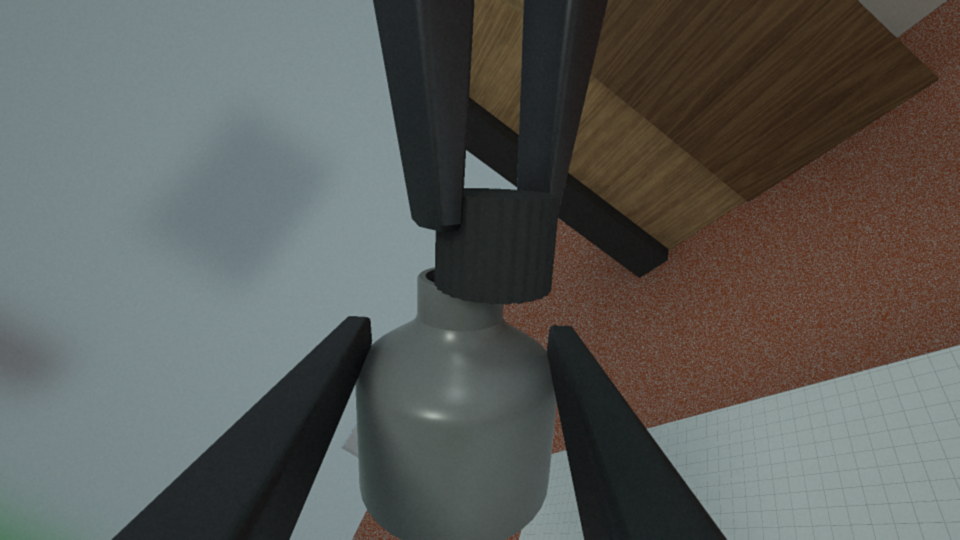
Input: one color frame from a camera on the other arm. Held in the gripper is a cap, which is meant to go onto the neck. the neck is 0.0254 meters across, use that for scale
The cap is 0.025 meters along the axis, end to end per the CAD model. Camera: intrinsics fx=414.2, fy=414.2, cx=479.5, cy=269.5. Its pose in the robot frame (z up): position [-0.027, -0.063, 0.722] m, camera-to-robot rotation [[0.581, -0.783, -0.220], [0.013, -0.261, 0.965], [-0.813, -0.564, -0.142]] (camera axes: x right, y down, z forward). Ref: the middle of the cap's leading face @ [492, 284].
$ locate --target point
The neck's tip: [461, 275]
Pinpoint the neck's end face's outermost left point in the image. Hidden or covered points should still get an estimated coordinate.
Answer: [419, 274]
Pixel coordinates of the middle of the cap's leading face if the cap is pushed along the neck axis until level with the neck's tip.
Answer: [492, 285]
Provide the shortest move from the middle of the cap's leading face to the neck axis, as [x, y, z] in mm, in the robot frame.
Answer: [-4.9, 7.7, 7.5]
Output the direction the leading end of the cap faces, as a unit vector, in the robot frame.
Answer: [-0.84, 0.00, -0.55]
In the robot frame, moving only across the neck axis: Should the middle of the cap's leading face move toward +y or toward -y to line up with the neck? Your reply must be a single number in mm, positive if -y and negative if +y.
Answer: -8
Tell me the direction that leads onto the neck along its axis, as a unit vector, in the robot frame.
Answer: [-0.84, 0.00, -0.55]
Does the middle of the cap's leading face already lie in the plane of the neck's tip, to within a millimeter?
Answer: Yes
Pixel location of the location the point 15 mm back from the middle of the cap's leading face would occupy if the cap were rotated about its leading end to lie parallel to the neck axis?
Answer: [495, 229]
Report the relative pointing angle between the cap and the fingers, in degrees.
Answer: 0
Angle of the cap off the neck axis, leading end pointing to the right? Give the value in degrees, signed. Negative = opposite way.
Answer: 0
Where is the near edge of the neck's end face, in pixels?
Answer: [459, 288]
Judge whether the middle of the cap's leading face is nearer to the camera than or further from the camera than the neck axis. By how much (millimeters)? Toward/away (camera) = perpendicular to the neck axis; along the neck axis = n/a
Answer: 8 mm nearer
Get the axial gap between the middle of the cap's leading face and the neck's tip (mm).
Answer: 0
